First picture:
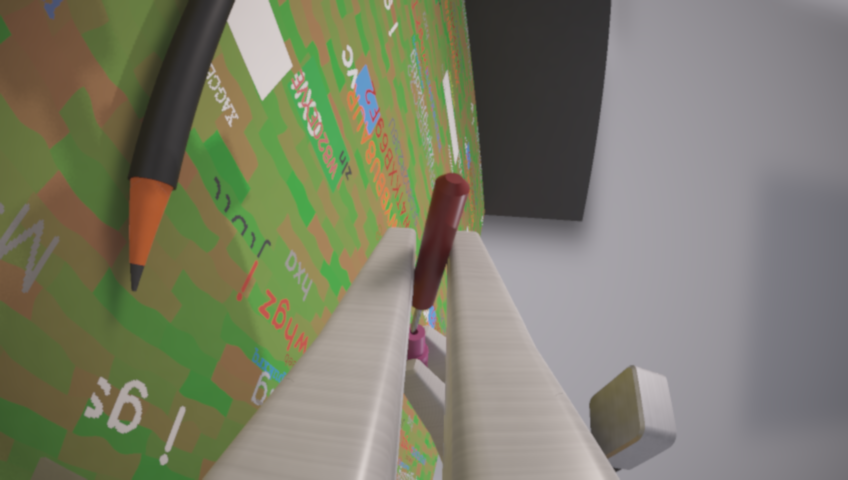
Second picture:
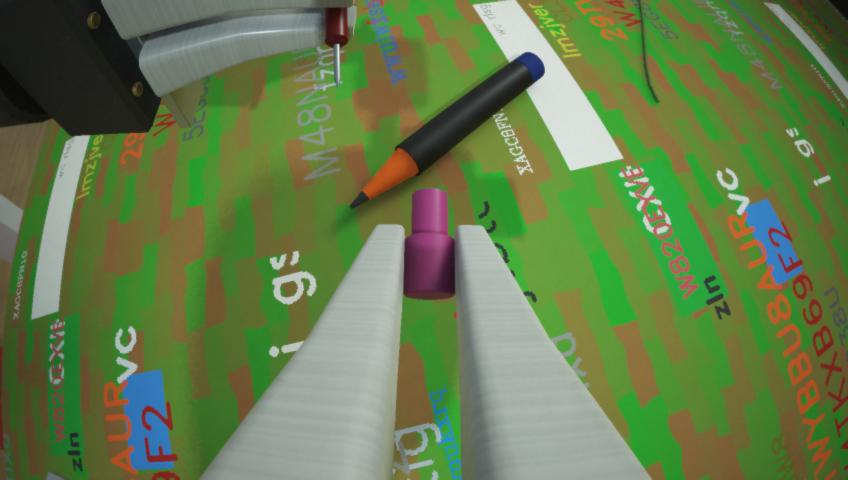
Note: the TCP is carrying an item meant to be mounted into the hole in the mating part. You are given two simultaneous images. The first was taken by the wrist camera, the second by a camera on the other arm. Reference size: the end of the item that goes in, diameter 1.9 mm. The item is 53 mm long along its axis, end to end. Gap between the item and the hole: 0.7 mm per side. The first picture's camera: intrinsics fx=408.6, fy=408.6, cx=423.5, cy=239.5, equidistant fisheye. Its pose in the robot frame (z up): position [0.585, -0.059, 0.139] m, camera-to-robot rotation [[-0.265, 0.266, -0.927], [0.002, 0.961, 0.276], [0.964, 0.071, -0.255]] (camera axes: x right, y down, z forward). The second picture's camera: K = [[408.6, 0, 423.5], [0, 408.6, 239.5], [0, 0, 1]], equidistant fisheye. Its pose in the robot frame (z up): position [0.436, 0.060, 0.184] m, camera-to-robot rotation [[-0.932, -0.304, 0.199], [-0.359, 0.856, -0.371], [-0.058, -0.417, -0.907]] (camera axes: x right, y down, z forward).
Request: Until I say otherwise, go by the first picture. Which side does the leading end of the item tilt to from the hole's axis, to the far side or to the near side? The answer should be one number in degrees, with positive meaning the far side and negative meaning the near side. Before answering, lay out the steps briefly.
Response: If it were straight, the item would be seen about 40° from end-on
It's seen about 32° from end-on
Its rear end leans 40 - 32 = 8° to the near side, so its leading end points to the far side
Answer: 8
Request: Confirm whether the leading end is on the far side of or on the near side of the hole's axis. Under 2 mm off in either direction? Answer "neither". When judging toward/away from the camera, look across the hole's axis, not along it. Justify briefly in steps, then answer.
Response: The first picture: leading end at (412, 332), hole at (414, 331)
The second picture: leading end at (337, 88), hole at (429, 195)
Let g be the gap along the axis, d the offset away from the first picture's camera, and s the offset to the right in the first picture
s ≈ -0.6 mm
In the first picture it looks -0.2 mm out along the axis: 0.64 g + 0.77 d = -0.2
In the second picture it looks 28.8 mm out along the axis: 0.92 g - 0.08 d + 0.39 s = 28.8
Solving: g = 29.4 mm, d = -24.7 mm
Answer: near side
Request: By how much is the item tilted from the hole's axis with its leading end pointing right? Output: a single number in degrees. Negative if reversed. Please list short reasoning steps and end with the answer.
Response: Leading end at (412, 332)
50 mm back along its center line: (450, 192)
If it were straight, that would be at (414, 168)
The difference has a component of 34.9 px right
At about 5.17 px/mm, that's 34.9 / 5.17 = 6.8 mm
Its rear end leans asin(6.8 / 50) = 8° that way, so its leading end points left
Answer: -8
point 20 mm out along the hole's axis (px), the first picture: (414, 293)
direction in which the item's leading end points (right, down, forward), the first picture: [-0.16, 0.69, 0.71]
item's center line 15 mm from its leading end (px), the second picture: (336, 43)
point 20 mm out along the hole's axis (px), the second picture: (430, 125)
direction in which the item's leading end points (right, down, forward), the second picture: [0.11, 0.98, -0.14]
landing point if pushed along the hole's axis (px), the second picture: (324, 187)
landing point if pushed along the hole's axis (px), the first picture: (411, 388)
